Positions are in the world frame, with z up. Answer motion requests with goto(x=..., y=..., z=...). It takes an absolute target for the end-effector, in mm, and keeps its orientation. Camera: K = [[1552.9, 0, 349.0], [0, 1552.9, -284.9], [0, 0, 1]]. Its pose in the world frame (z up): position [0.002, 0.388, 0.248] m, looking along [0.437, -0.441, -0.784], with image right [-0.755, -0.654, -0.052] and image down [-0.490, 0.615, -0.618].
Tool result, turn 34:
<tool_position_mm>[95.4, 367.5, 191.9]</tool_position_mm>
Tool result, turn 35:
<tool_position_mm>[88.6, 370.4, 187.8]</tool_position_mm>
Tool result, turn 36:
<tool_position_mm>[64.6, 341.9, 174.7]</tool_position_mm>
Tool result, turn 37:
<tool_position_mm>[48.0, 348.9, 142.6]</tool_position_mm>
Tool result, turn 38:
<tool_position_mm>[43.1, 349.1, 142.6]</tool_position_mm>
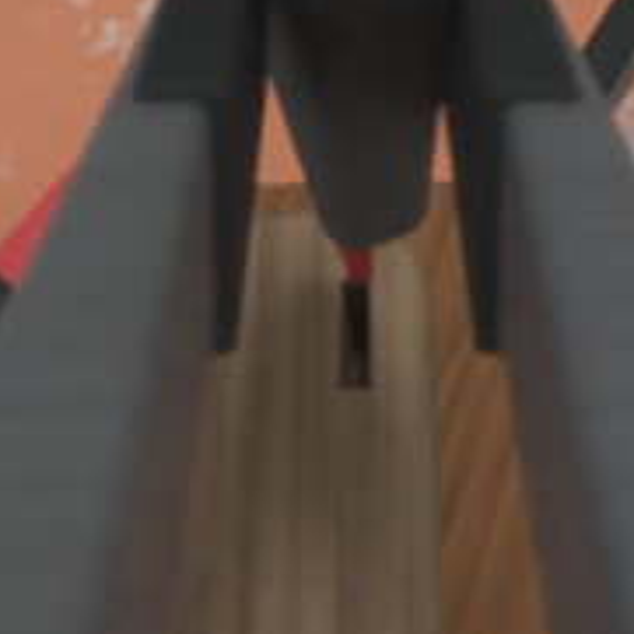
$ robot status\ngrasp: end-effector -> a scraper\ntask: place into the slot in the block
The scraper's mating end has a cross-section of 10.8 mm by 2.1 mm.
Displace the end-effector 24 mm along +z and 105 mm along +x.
goto(x=148.1, y=349.1, z=166.6)

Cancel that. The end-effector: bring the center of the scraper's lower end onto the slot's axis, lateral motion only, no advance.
goto(x=40.0, y=352.1, z=142.6)
